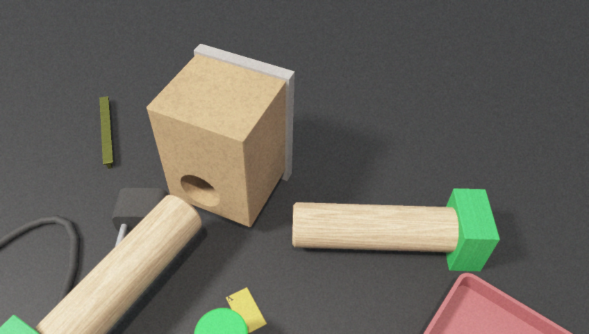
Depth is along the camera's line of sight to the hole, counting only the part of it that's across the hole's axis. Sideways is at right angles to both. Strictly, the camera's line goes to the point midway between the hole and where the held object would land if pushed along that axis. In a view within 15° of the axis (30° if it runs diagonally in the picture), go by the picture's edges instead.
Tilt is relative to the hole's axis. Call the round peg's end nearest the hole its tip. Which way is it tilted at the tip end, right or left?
right
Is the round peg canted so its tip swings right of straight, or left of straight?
Right
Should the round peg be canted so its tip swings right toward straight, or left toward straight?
Left
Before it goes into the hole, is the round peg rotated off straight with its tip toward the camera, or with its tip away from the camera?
It's rotated with its tip toward the camera.
